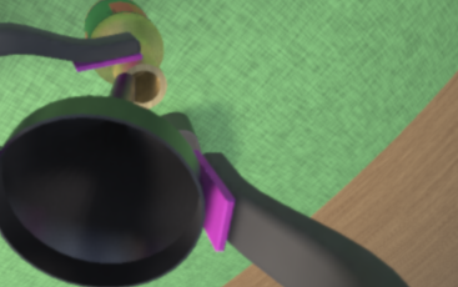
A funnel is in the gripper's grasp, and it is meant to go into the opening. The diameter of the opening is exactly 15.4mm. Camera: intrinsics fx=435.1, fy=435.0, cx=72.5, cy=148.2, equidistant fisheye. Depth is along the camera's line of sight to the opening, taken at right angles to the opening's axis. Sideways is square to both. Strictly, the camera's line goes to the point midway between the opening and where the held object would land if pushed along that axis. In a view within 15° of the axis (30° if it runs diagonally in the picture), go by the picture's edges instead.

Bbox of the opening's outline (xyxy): [125, 70, 160, 103]

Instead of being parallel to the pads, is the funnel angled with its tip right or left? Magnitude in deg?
Right, 13°
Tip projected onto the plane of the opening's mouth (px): (123, 78)
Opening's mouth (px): (143, 87)
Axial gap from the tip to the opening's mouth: 4 mm
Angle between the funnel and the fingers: 16°
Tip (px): (125, 82)

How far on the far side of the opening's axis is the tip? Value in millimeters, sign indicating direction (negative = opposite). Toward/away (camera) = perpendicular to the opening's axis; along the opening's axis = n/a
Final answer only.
-7

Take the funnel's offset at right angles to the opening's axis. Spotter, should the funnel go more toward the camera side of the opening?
No
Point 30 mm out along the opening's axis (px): (156, 118)
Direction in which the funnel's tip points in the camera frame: [0.20, -0.50, 0.84]
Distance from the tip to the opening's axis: 9 mm
